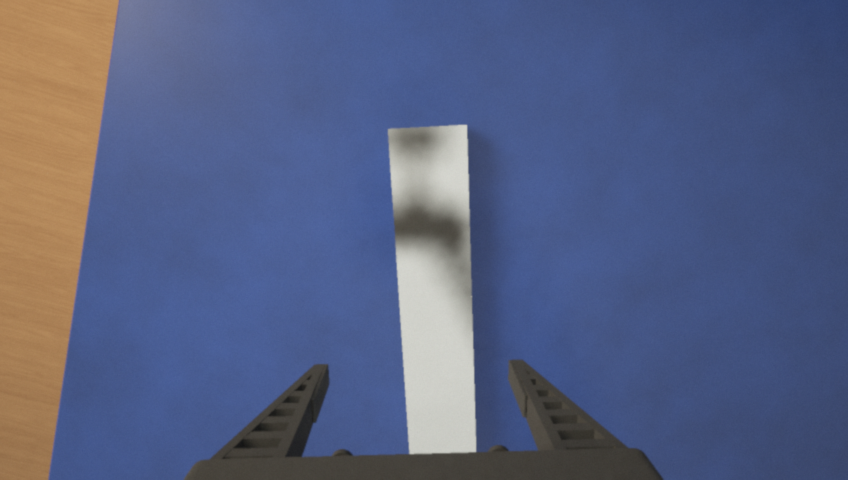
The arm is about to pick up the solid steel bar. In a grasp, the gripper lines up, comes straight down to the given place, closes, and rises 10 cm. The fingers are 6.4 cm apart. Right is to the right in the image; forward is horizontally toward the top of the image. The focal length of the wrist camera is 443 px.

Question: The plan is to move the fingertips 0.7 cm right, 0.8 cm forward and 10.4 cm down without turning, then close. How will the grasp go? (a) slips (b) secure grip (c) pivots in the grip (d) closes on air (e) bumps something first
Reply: c
